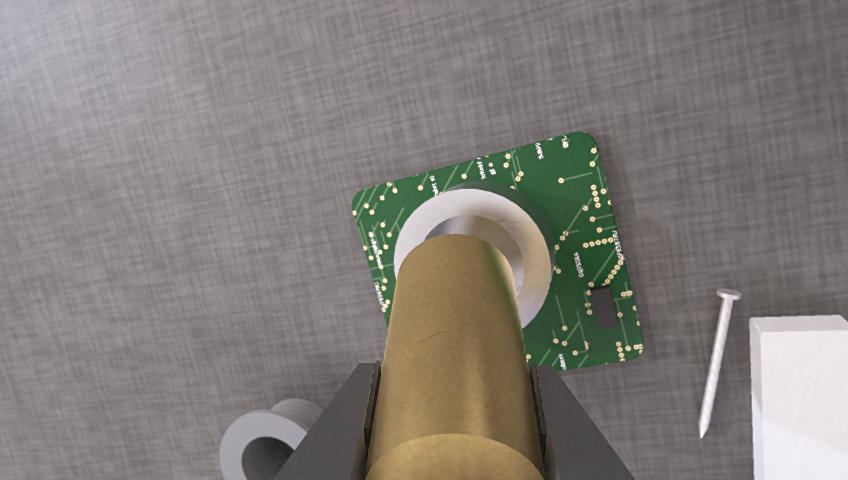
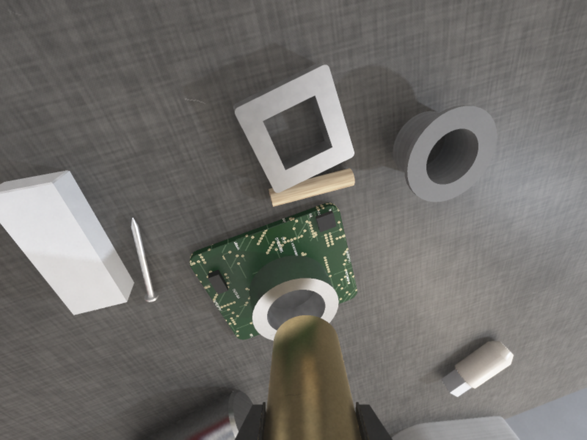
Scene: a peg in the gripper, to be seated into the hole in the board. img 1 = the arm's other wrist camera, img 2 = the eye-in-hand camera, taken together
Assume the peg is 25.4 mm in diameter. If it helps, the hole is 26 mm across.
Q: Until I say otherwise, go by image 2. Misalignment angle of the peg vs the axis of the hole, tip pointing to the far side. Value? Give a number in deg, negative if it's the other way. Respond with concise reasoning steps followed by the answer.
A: If it were straight, the peg would be seen about 56° from end-on
It's seen about 39° from end-on
Its back end leans 56 - 39 = 17° to the near side, so its tip points to the far side
So: 17

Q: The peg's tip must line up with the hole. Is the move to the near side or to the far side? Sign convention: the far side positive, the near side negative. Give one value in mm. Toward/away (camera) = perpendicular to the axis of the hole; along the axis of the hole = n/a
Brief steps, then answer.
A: Image 2: tip at (306, 343), hole at (296, 312)
Image 1: tip at (455, 285), hole at (469, 268)
Let g be the gap along the axis, d the offset away from image 2's camera, and s the offset to the right in image 2
s ≈ -0.1 mm
In image 2 it looks 12.2 mm out along the axis: 0.76 g + 0.65 d = 12.2
In image 1 it looks 4.9 mm out along the axis: 0.33 g - 0.64 d + 0.7 s = 4.9
Solving: g = 15.7 mm, d = 0.4 mm
So: -0.4

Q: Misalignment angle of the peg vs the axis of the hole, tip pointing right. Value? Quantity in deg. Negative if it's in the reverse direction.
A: 9
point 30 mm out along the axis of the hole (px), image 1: (438, 307)
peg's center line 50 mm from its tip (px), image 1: (454, 472)
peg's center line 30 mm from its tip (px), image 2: (310, 415)
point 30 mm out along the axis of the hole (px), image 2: (316, 378)
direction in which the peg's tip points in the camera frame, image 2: [0.00, -0.26, 0.97]
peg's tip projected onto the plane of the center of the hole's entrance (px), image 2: (296, 312)
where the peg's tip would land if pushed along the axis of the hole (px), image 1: (469, 267)

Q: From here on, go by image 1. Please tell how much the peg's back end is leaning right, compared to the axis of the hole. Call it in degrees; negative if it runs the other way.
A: 12
